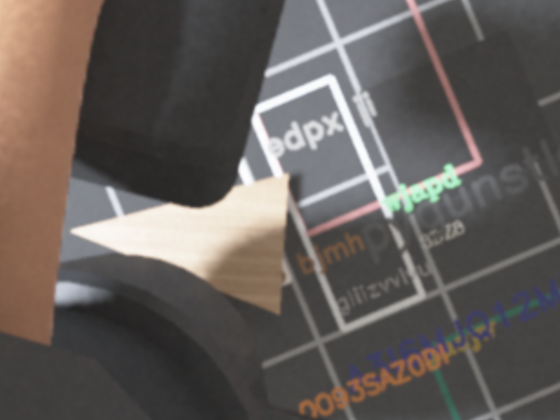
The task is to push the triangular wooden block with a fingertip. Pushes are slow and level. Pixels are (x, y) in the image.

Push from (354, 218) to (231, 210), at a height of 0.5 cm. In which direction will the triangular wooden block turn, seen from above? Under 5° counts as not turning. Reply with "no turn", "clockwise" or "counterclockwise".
counterclockwise
